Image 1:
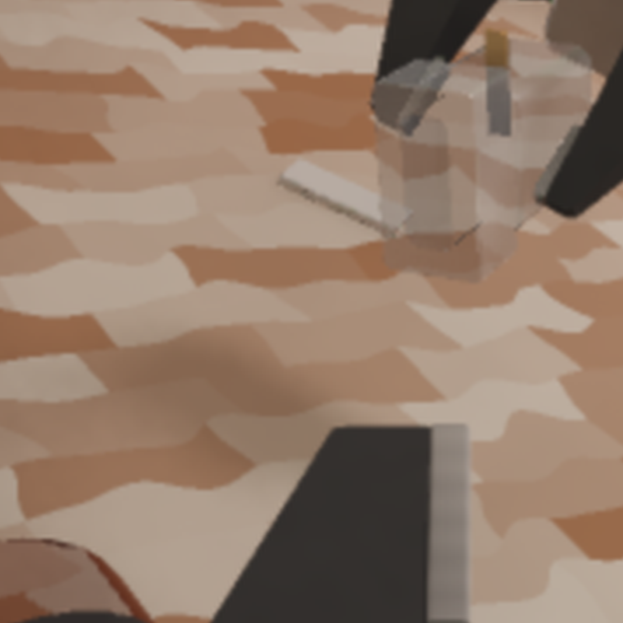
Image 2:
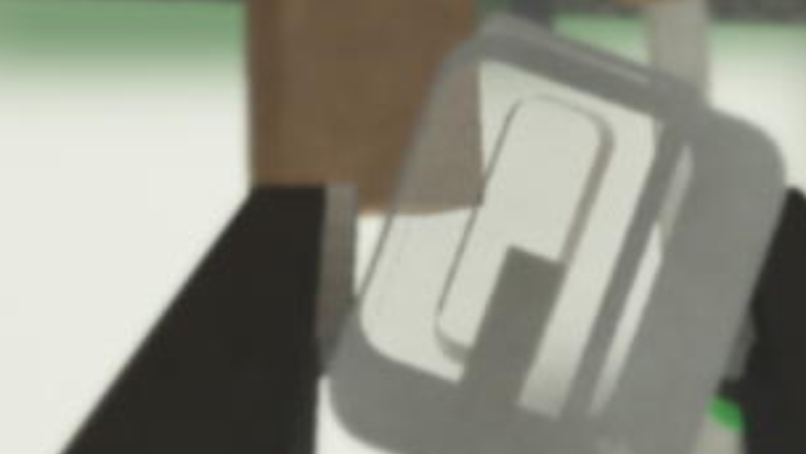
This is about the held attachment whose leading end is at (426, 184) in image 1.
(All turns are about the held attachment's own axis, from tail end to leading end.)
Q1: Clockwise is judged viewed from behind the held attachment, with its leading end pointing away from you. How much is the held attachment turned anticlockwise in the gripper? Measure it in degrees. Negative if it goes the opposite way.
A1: -20
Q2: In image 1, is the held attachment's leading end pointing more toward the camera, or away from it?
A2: toward
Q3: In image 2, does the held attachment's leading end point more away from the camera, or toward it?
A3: away
